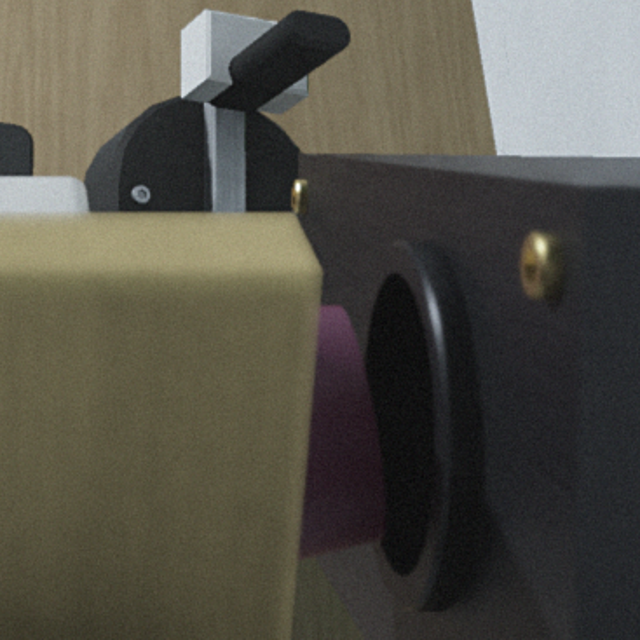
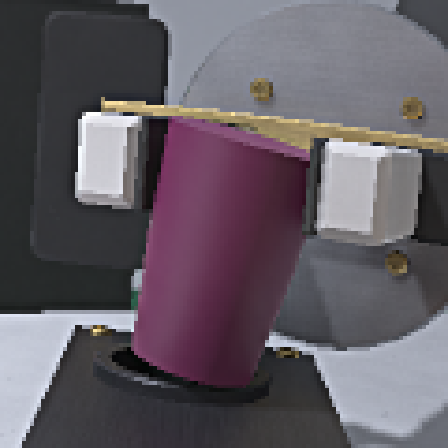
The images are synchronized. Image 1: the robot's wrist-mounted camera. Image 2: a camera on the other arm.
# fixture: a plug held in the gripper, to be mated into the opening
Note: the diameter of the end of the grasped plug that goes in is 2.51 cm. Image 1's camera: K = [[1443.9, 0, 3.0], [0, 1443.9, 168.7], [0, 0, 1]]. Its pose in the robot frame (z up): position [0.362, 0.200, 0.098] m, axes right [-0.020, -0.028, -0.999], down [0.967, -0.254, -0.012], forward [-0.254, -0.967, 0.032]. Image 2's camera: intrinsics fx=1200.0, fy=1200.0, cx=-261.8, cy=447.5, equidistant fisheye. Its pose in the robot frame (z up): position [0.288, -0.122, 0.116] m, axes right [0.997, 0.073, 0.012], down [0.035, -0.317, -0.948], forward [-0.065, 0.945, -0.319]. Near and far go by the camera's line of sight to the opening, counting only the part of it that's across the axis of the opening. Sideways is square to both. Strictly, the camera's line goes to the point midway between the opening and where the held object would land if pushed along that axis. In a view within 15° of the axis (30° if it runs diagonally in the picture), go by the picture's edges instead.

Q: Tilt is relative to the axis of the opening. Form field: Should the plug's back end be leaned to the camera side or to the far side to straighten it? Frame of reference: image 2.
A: The back end should be leaned 2° to the far side.
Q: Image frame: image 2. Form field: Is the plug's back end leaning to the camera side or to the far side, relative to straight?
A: The back end leans 2° to the camera side.
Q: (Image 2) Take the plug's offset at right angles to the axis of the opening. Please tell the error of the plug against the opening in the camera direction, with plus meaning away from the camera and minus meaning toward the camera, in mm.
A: -6.0 mm
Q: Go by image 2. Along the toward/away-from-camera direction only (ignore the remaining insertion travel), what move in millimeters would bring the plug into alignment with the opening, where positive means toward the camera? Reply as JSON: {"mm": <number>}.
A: {"mm": -6.0}
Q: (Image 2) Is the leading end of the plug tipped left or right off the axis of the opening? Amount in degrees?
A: Left, 9°
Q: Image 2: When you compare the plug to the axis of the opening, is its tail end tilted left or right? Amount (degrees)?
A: Right, 9°
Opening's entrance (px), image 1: (395, 422)
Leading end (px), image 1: (358, 421)
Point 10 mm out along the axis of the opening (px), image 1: (278, 419)
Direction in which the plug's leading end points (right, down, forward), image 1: [0.99, -0.15, -0.08]
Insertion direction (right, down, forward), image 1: [1.00, 0.01, -0.03]
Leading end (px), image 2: (191, 362)
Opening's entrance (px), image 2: (183, 364)
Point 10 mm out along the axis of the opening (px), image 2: (189, 307)
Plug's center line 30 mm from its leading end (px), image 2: (237, 189)
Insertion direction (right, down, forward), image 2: [-0.01, 0.95, 0.32]
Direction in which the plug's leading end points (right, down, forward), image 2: [-0.15, 0.90, 0.41]
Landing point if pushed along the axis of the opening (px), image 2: (190, 373)
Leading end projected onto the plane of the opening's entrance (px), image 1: (379, 421)
